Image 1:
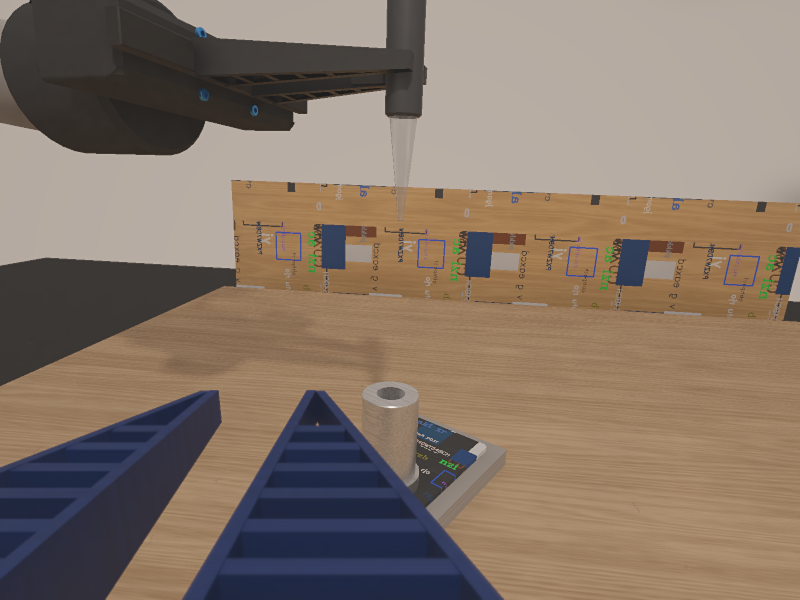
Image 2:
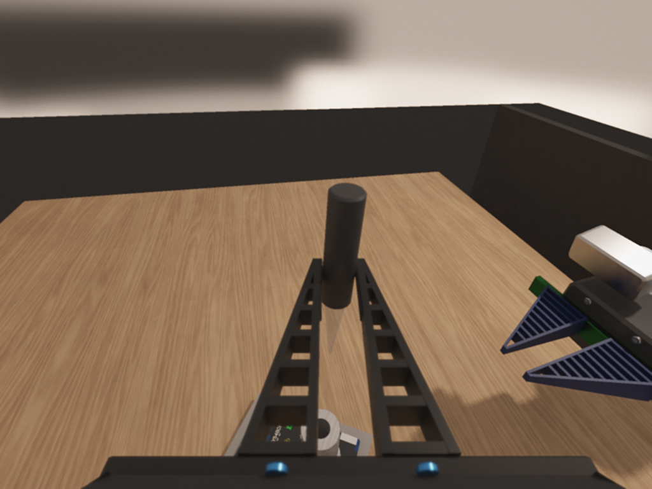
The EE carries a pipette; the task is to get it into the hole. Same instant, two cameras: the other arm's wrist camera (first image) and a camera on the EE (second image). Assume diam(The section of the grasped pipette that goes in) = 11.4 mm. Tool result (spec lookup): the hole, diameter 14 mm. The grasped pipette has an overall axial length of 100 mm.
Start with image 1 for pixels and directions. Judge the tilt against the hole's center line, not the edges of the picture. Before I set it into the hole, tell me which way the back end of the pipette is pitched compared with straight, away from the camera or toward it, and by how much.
Toward the camera by 2°
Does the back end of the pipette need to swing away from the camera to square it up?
Yes
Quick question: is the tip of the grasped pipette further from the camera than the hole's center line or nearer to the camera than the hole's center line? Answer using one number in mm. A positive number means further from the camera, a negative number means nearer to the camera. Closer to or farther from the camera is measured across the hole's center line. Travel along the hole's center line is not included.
-4.5
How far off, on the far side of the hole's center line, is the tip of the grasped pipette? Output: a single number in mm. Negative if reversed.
-4.5
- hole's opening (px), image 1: [390, 393]
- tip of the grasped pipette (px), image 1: [400, 220]
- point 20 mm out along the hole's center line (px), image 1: [392, 354]
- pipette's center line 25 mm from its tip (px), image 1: [402, 159]
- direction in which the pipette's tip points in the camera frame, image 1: [-0.03, 0.96, 0.28]
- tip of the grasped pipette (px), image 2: [330, 352]
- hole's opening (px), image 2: [320, 428]
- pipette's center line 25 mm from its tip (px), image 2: [333, 322]
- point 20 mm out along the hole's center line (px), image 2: [321, 413]
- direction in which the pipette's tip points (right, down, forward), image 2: [-0.06, 0.81, 0.59]
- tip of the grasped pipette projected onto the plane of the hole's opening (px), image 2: [326, 424]
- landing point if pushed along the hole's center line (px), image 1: [393, 397]
